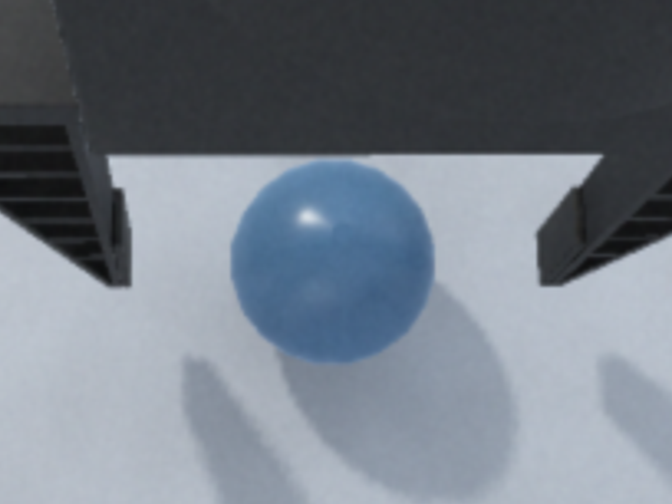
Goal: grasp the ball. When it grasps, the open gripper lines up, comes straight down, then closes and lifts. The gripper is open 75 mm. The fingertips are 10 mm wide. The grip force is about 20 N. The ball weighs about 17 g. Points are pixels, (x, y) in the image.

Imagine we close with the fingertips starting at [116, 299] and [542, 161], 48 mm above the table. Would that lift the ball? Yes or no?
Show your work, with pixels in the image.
Way in: clear.
Between the pads: nothing. They close 9 mm short of it.
Answer: No
